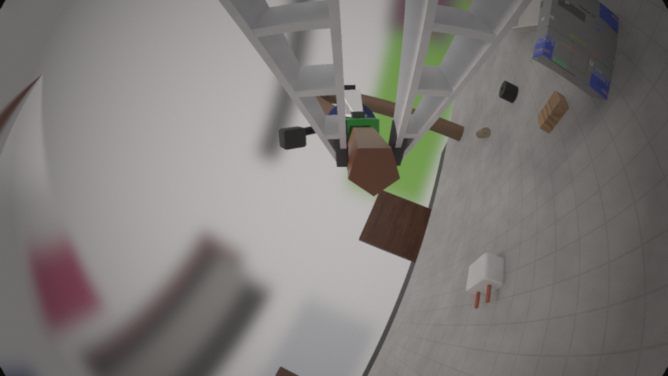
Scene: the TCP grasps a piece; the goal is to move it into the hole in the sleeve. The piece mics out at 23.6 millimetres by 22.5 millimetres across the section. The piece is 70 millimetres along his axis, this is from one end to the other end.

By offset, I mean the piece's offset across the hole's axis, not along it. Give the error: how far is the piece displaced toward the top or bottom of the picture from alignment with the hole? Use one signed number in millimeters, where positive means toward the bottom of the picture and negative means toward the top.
-1.7 mm
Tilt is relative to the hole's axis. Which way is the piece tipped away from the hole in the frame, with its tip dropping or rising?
rising
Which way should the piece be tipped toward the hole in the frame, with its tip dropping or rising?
dropping
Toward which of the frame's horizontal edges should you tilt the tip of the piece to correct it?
Toward the bottom edge
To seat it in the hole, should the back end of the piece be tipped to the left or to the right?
right
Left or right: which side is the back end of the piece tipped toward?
Left
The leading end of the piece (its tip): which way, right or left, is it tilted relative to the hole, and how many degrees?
Right, 2°
